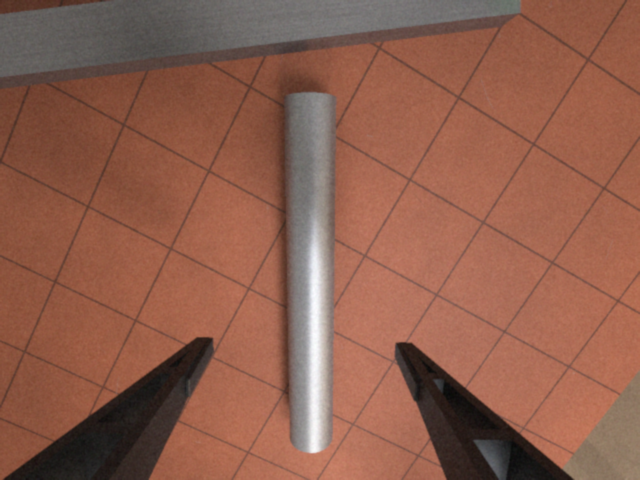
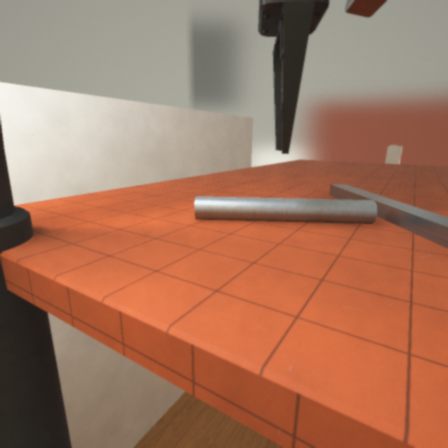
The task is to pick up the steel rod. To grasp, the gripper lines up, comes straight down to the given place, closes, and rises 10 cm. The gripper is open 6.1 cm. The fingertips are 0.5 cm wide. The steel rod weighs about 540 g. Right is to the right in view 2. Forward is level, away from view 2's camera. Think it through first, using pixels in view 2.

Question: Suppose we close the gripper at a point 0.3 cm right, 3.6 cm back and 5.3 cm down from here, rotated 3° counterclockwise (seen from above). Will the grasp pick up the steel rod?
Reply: Open fingertips: (294, 227) and (283, 209)
Their height above the table: 1.3 cm
Way in: a finger hits the steel rod at (285, 198).
Answer: No.
